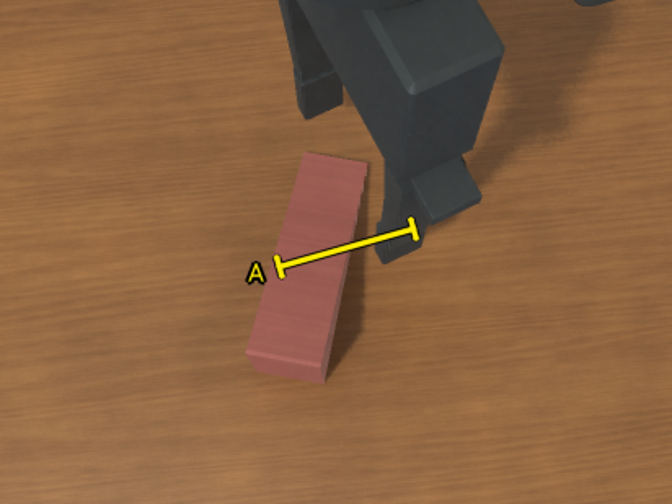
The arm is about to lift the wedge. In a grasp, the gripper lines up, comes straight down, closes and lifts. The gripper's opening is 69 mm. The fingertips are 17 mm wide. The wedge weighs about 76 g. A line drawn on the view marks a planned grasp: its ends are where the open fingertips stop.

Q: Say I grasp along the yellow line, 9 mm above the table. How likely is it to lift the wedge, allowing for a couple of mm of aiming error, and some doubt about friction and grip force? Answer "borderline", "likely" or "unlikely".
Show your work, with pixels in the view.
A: Open fingertips: (279, 266) and (413, 228)
Way in: a finger hits the wedge at (268, 276).
Answer: unlikely
